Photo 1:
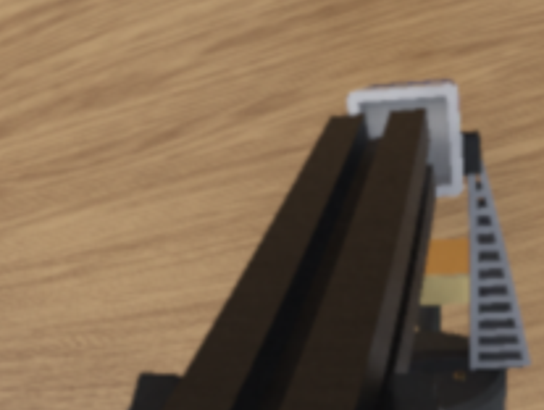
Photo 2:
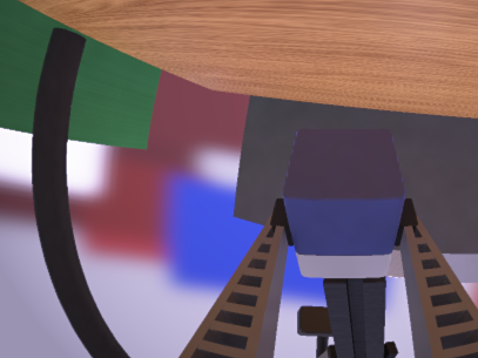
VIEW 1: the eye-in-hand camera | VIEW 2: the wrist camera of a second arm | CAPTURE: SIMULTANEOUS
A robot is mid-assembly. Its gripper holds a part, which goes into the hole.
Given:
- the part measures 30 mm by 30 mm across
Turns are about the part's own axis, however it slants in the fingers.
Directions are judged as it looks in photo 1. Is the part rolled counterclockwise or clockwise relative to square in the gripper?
counterclockwise
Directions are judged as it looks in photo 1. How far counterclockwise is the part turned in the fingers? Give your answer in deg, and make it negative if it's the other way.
11.8
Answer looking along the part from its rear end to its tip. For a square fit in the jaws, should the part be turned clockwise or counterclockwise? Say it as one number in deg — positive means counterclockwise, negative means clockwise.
-11.8
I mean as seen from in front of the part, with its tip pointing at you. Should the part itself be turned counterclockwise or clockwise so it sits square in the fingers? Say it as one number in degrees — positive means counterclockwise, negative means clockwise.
11.8
